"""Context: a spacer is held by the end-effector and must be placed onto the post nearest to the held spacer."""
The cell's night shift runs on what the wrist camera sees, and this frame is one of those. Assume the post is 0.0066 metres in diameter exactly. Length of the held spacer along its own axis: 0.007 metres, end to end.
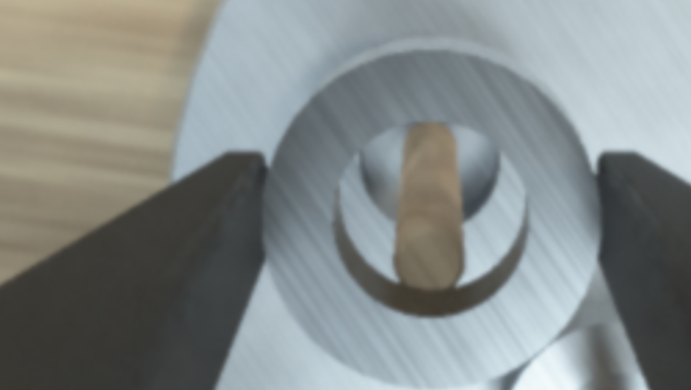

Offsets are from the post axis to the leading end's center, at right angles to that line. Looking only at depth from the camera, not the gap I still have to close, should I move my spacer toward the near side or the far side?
Toward the far side.
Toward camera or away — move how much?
6 mm away from the camera.
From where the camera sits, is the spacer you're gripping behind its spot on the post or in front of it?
In front
